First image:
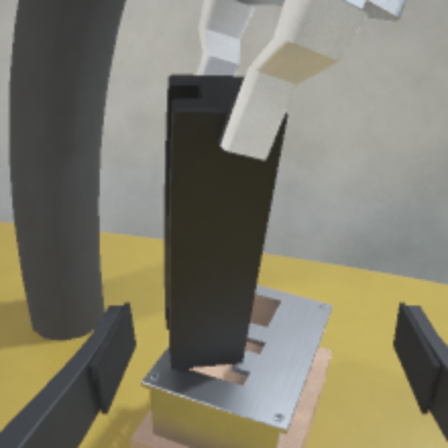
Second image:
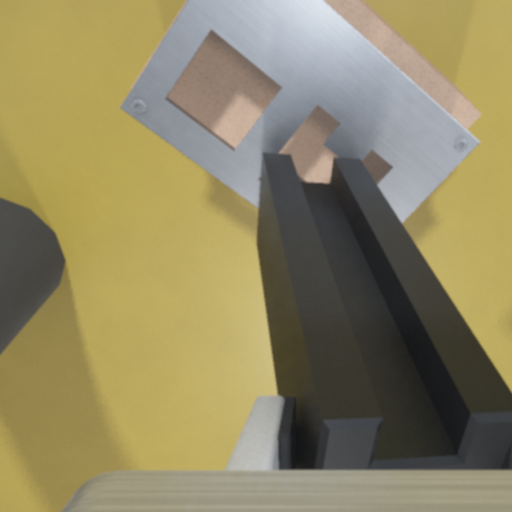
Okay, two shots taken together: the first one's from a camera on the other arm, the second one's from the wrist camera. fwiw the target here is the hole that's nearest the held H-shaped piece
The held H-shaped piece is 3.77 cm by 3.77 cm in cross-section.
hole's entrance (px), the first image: (222, 353)
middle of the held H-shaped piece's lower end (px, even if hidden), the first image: (202, 340)
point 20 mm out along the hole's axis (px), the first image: (224, 324)
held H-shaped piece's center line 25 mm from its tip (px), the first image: (204, 308)
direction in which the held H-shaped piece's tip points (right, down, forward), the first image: [-0.14, 0.66, 0.74]
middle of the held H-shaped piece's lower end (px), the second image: (306, 200)
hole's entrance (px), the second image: (325, 173)
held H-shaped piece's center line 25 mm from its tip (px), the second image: (316, 228)
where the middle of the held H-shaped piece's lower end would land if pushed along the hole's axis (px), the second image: (307, 195)
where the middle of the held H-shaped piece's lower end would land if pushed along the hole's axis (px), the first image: (202, 347)

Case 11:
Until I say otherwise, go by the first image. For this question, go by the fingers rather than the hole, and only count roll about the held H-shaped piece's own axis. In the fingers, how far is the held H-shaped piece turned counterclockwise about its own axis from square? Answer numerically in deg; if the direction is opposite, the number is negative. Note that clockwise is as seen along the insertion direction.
-8

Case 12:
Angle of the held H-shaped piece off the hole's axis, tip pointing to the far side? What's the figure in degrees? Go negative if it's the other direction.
11

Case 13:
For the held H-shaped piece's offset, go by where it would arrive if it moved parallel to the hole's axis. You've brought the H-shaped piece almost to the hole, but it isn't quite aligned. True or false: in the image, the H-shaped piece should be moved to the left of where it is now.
False

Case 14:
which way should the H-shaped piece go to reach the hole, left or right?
right

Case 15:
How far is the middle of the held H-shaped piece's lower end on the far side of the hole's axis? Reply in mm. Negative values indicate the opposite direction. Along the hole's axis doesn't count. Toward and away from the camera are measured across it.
4.0

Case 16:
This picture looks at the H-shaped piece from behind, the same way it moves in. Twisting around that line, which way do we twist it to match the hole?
Clockwise.

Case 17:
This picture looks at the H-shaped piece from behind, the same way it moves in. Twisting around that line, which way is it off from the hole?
Counterclockwise.

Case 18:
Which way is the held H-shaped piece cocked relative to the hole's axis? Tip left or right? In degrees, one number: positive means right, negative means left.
-1

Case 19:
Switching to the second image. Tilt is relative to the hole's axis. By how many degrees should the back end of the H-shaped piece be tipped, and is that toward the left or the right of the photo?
11°, toward the left.

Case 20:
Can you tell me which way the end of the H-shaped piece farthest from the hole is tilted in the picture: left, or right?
Right
